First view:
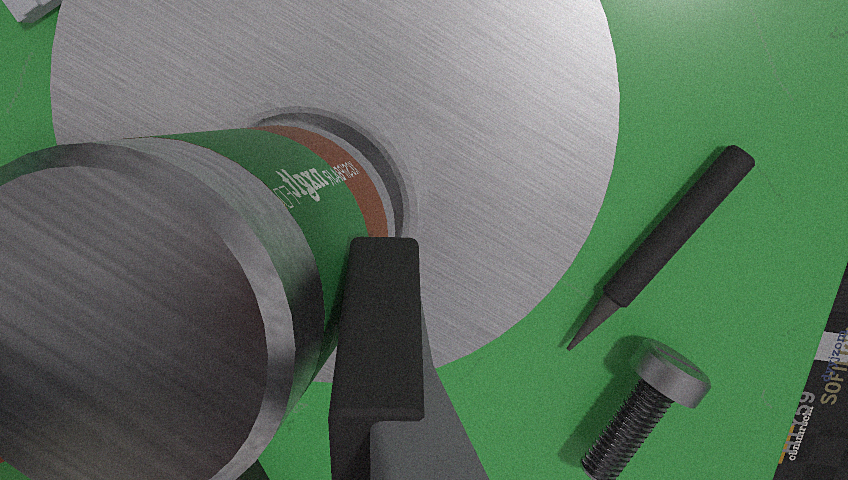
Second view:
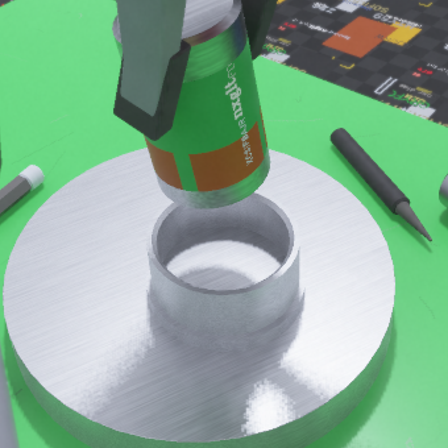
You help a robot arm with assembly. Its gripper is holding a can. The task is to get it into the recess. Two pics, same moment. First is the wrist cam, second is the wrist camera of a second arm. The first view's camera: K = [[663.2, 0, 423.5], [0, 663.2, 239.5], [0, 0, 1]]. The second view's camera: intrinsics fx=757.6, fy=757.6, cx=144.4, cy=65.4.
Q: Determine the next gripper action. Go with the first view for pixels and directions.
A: Tilt the can's tail end 6° right and 5° toward the bottom of the picture, pivoting on its leading end. Move the can 3.8 mm left and 4.1 mm toward the bottom of the picture. Then push it straight in.
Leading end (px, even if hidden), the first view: (297, 225)
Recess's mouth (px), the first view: (302, 215)
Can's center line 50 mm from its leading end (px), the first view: (170, 300)
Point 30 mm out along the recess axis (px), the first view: (272, 255)
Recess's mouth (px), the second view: (222, 234)
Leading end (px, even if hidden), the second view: (214, 171)
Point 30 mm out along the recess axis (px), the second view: (217, 168)
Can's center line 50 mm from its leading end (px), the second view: (184, 50)
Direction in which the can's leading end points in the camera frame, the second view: [0.23, 0.80, 0.55]
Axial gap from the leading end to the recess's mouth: 24.2 mm
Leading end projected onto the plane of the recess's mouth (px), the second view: (217, 224)
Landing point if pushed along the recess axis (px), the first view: (317, 198)
